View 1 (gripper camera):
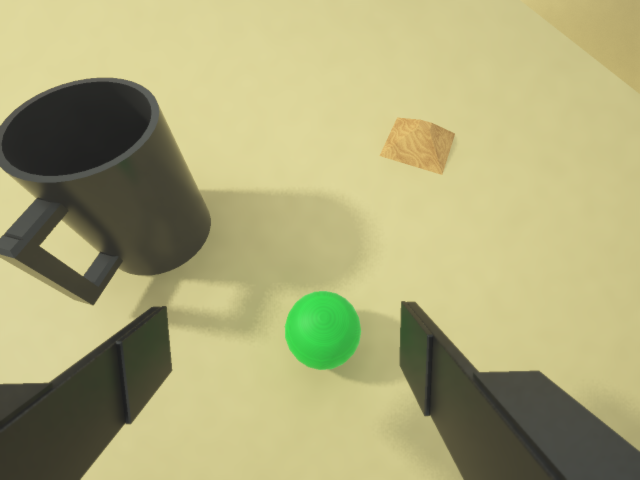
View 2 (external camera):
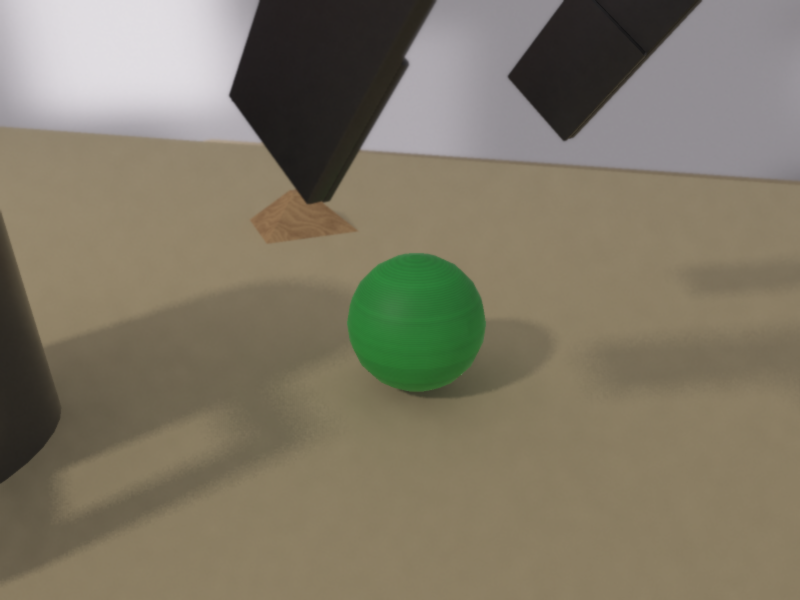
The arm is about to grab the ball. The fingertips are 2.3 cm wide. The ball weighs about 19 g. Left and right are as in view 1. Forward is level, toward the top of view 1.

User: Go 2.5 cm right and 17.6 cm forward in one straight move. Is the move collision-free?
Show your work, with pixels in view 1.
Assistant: Path of the gripper's tip: (285, 336) to (341, 48)
Height above the table: 7.6 cm to 7.6 cm
Nothing is in the way.
Answer: Yes
